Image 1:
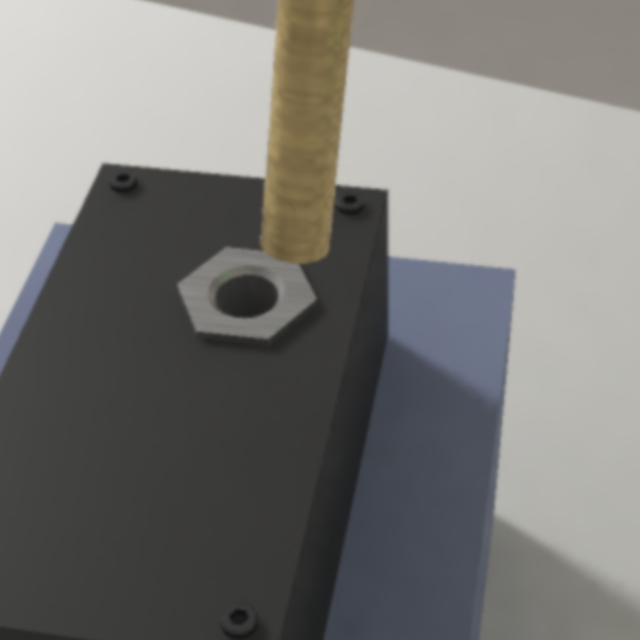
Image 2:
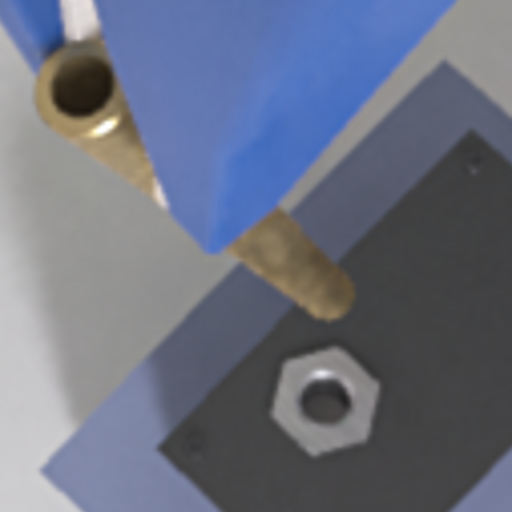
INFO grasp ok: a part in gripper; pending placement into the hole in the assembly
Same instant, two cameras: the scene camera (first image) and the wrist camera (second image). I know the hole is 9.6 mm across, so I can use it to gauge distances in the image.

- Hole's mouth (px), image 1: (246, 291)
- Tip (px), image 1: (294, 244)
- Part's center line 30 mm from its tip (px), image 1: (313, 34)
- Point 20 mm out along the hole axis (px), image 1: (236, 187)
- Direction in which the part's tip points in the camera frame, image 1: [-0.08, 0.83, 0.55]
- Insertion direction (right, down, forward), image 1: [0.03, 0.73, 0.69]
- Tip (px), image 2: (328, 294)
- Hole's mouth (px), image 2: (325, 400)
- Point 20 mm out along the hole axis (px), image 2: (327, 383)
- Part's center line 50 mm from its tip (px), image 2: (267, 240)
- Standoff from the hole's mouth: 21.0 mm
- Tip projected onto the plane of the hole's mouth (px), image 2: (326, 319)
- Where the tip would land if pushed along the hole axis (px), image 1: (301, 354)
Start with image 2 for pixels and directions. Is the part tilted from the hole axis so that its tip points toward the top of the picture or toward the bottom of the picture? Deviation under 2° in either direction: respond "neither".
Up
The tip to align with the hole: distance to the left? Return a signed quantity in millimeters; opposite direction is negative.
0.5
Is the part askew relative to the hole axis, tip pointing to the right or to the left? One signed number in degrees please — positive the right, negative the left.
11
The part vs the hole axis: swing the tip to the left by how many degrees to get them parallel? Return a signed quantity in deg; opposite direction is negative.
11
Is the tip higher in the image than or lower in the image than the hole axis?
Higher
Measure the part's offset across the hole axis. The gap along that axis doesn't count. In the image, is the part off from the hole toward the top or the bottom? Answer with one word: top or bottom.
top
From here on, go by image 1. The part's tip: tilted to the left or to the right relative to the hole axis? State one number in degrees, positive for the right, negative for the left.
-7
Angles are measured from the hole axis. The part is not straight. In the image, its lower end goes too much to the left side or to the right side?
left
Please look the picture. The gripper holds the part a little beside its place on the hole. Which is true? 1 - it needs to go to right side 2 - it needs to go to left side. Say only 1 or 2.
2
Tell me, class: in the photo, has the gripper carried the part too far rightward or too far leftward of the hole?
It has carried it too far rightward.
